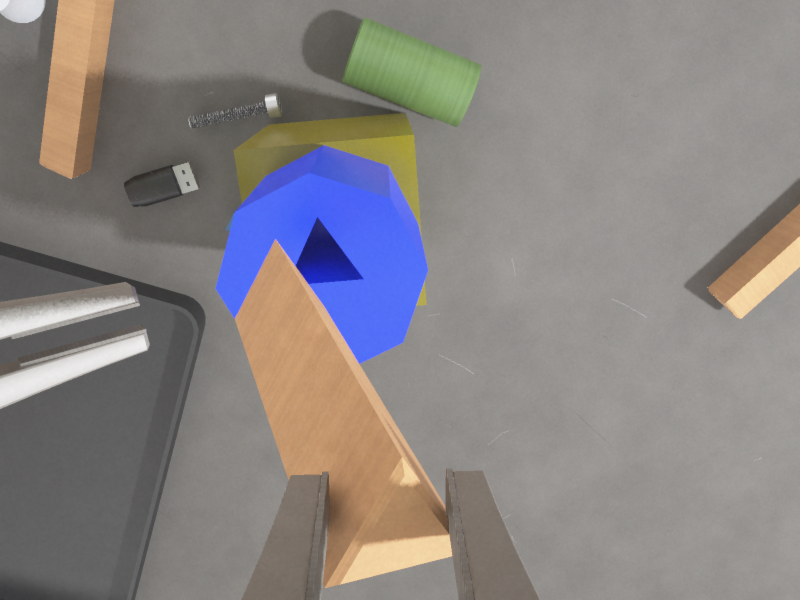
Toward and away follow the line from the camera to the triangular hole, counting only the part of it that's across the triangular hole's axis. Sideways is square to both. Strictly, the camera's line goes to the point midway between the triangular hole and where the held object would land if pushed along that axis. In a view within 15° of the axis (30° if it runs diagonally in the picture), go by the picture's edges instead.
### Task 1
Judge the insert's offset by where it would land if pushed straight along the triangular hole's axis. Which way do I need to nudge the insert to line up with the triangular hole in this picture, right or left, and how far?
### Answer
Right, 9.6 mm
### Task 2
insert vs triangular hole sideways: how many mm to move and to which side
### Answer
9.6 mm, right
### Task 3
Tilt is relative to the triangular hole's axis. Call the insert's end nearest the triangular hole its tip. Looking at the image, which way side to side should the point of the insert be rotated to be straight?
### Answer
Right
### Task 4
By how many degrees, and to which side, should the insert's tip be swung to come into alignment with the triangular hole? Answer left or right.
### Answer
18 degrees, right
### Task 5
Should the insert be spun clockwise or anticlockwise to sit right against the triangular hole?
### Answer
anticlockwise
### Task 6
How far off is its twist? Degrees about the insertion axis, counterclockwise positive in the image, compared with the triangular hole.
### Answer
-4
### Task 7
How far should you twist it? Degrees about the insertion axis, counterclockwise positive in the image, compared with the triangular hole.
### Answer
+4
